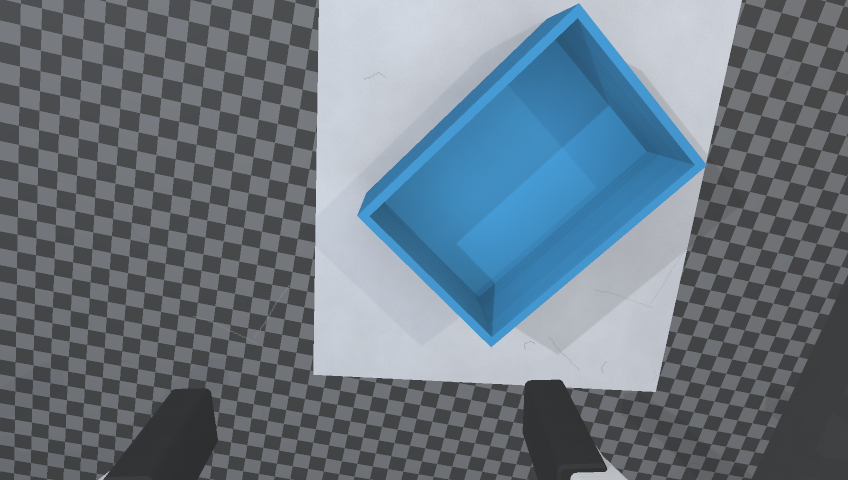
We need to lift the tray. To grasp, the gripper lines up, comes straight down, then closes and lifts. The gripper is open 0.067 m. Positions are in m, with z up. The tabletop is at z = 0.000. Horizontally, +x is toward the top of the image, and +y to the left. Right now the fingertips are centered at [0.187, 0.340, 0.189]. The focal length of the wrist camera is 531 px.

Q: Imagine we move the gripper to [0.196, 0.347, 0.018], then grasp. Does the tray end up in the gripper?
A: Yes.
